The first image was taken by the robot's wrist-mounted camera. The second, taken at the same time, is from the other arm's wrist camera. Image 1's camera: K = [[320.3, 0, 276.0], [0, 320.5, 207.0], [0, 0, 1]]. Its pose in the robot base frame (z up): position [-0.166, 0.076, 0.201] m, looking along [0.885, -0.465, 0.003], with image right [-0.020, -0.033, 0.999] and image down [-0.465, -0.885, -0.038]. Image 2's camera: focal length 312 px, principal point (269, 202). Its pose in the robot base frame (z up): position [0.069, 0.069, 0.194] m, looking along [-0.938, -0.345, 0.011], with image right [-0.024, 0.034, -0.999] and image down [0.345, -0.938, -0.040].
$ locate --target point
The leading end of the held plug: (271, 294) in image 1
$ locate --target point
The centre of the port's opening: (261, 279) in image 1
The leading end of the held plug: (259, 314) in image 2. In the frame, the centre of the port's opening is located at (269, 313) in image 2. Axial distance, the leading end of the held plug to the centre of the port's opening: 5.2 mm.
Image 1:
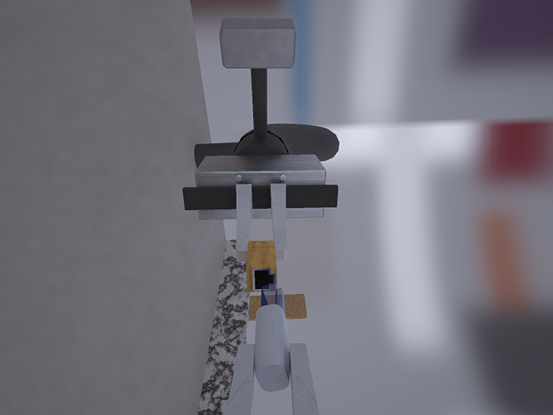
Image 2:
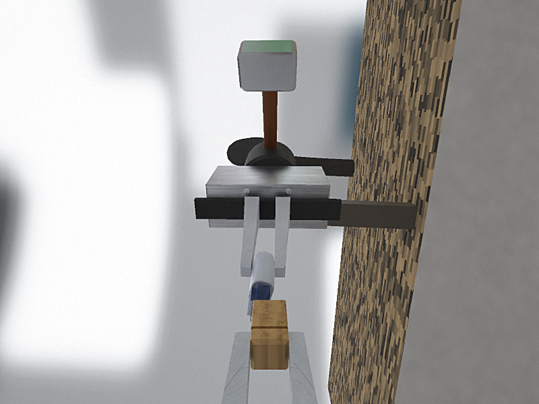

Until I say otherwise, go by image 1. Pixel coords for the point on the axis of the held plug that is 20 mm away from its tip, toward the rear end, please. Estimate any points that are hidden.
(271, 326)

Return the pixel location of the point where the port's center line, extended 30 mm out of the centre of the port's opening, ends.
(261, 329)

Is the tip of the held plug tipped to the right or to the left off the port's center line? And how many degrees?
1 degree right

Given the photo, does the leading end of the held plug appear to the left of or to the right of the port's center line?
right

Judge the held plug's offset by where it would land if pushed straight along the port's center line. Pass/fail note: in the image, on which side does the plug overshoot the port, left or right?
Right

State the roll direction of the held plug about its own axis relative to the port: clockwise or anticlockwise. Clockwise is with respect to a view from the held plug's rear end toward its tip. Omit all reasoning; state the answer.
anticlockwise

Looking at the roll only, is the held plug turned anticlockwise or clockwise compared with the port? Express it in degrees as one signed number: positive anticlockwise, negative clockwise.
15

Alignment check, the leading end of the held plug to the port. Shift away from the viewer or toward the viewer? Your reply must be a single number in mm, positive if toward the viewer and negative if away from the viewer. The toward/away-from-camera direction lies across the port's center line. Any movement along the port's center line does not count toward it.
4

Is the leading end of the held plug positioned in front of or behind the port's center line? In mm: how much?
4 mm behind

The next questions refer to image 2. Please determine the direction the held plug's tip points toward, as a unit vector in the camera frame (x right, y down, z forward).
[-0.03, 0.38, -0.92]

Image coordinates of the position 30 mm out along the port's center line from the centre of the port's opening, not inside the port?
(269, 275)

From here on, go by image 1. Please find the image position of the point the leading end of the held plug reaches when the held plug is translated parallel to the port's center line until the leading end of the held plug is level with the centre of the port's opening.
(271, 286)

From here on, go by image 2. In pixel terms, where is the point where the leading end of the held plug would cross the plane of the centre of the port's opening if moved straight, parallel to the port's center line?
(259, 321)

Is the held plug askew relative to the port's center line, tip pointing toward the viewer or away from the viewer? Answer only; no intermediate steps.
away

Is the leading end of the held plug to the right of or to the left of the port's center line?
left

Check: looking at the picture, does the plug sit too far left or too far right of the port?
Too far left
